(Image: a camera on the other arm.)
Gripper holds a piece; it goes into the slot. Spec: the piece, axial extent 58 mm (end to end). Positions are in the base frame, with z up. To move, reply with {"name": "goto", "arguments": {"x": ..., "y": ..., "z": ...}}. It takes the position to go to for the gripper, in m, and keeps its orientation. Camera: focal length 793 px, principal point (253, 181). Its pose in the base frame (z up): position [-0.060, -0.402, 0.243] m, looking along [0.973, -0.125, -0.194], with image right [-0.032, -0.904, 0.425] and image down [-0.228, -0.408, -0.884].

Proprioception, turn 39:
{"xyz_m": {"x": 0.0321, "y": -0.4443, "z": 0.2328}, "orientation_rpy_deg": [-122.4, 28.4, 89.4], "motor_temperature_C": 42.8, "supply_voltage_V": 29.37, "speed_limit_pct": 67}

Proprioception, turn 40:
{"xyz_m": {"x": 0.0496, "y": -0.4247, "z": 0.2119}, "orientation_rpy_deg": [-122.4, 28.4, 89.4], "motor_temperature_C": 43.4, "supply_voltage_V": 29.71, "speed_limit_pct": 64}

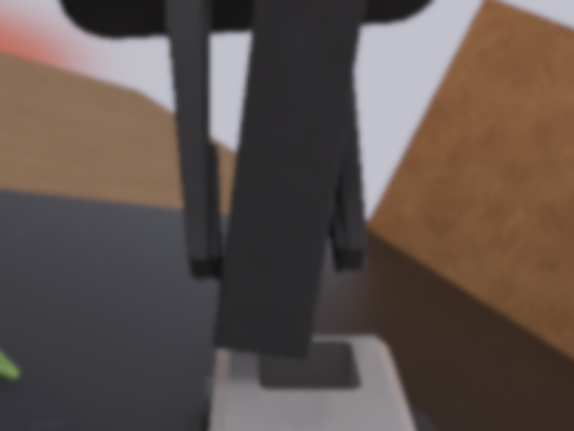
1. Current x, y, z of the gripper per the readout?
{"x": 0.0496, "y": -0.4247, "z": 0.2119}
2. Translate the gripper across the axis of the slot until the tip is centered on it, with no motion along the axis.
{"name": "goto", "arguments": {"x": 0.0496, "y": -0.4314, "z": 0.2151}}
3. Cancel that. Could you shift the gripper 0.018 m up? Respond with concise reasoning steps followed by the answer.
Now at {"x": 0.0496, "y": -0.4247, "z": 0.2119}
Move by {"x": 0.0000, "y": 0.0000, "z": 0.0180}
x: 0.0496 + 0.0000 = 0.0496
y: -0.4247 + 0.0000 = -0.4247
z: 0.2119 + 0.0180 = 0.2299
Answer: {"name": "goto", "arguments": {"x": 0.0496, "y": -0.4247, "z": 0.2299}}
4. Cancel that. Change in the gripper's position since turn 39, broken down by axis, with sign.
{"x": 0.0175, "y": 0.0196, "z": -0.0209}
